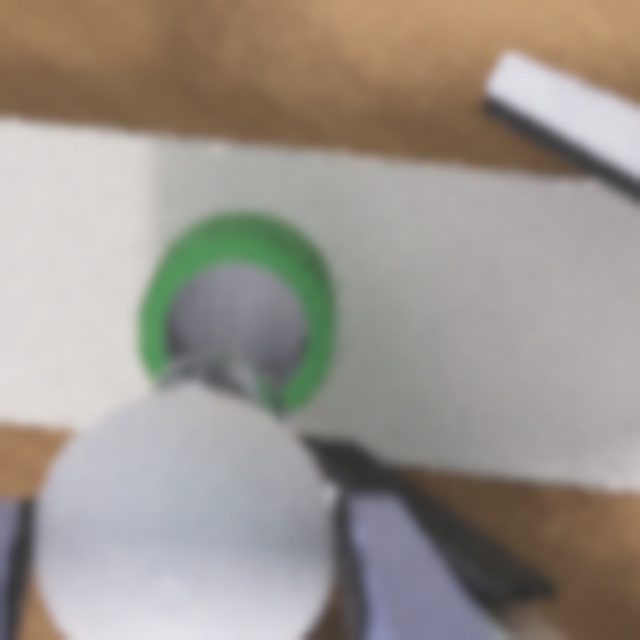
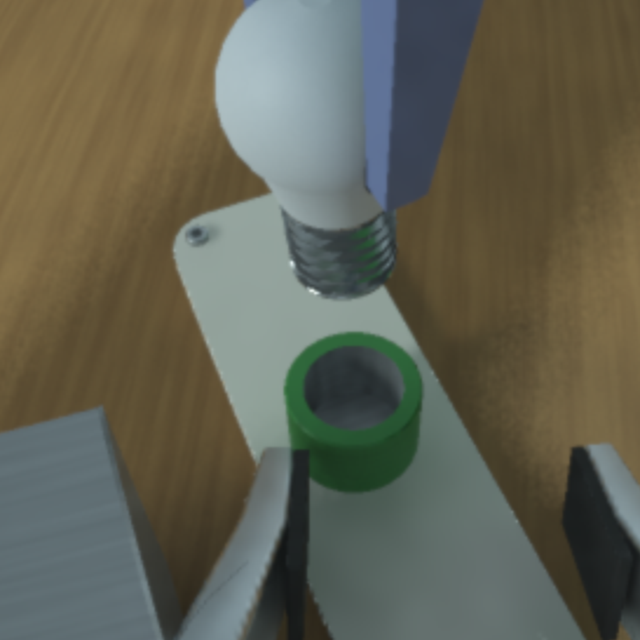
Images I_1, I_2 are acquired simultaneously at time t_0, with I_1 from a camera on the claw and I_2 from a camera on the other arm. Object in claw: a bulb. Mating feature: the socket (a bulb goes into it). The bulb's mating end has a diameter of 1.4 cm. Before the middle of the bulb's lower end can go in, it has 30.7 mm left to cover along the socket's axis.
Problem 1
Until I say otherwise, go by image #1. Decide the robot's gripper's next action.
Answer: Tilt the bulb's tail end 3° up in the image, pivoting on its leading end. Move the bulb 1 mm up in the image. Then guide it straight in.
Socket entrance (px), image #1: x=234, y=334
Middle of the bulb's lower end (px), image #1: x=215, y=422
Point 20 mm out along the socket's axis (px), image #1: x=222, y=382
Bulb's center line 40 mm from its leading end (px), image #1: x=170, y=594
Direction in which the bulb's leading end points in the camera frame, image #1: [0.10, -0.28, 0.96]
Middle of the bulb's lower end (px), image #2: x=344, y=260
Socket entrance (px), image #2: x=353, y=386
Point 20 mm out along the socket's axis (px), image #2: x=352, y=307
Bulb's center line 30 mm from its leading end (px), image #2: x=324, y=80
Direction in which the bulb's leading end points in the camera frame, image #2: [0.08, 0.69, 0.72]
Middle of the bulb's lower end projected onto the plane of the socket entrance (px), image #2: x=347, y=389
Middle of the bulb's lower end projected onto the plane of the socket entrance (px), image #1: x=235, y=344
